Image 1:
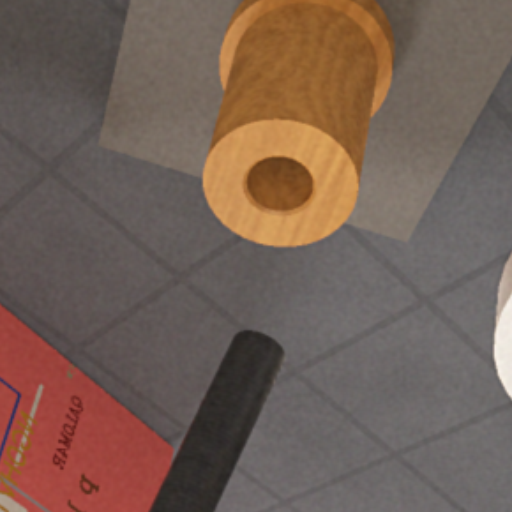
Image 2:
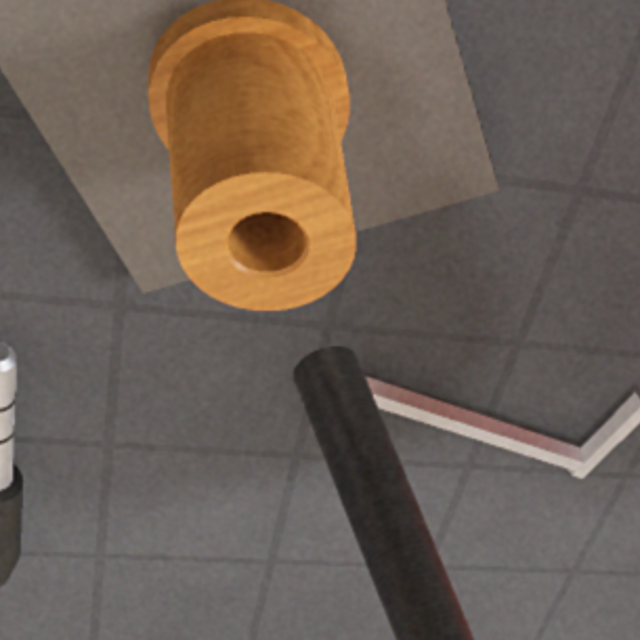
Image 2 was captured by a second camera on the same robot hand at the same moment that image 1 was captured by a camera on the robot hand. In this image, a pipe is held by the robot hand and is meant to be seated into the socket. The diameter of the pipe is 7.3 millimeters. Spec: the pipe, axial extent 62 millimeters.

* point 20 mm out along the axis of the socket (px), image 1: (256, 293)
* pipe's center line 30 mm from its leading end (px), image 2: (421, 606)
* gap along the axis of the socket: 23.6 mm
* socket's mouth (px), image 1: (279, 186)
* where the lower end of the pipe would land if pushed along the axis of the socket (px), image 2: (304, 215)

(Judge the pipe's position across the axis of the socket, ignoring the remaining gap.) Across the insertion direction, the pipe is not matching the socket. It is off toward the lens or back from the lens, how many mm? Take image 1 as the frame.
Back from the lens, 5.9 mm.

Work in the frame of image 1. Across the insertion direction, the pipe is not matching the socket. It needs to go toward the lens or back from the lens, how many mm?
Toward the lens, 5.9 mm.

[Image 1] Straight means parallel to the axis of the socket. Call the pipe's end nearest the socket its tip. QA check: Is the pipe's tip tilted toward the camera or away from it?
The tip is tilted 8° toward the camera.
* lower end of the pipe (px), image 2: (325, 368)
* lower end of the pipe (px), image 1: (258, 349)
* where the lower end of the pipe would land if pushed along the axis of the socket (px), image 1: (285, 222)

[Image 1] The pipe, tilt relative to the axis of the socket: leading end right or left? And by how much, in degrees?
right, 12°
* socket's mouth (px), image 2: (267, 245)
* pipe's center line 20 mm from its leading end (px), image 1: (198, 475)

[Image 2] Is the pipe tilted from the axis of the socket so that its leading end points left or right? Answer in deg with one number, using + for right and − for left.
-12
